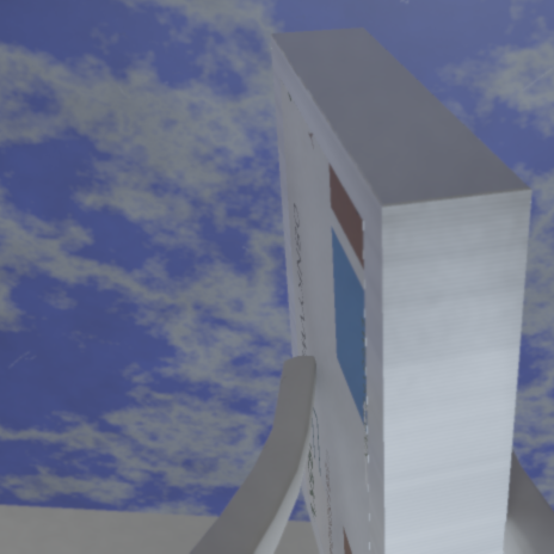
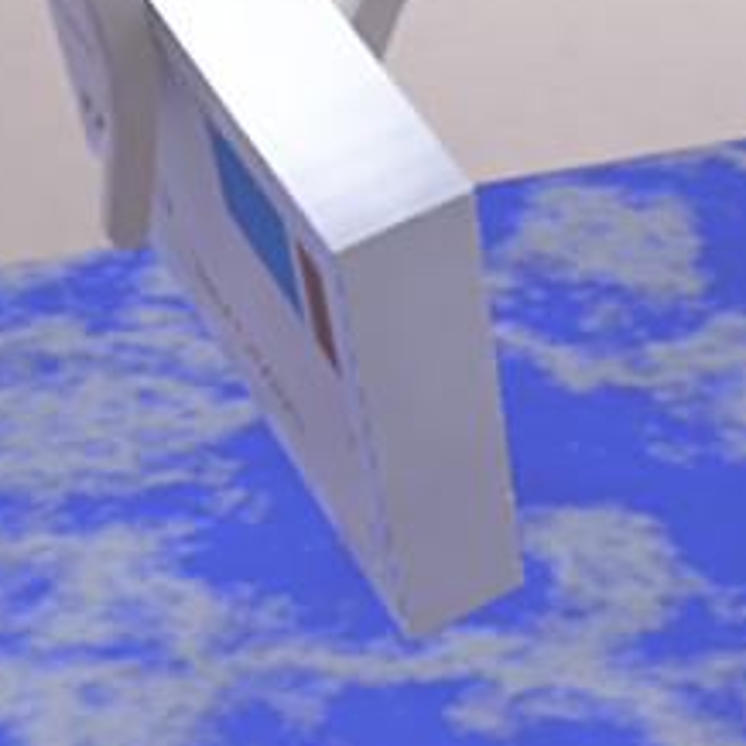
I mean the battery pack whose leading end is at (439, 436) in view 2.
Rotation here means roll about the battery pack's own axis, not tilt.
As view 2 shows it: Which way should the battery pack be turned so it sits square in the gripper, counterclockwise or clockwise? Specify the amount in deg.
clockwise, 15°
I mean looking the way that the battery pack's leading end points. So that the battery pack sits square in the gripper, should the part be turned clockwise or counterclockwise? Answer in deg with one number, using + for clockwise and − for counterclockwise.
-15
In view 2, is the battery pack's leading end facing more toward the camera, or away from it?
toward
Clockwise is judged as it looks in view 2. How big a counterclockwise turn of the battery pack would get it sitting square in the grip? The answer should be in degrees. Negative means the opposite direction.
-15
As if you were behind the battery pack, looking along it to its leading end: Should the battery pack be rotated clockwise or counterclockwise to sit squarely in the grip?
counterclockwise
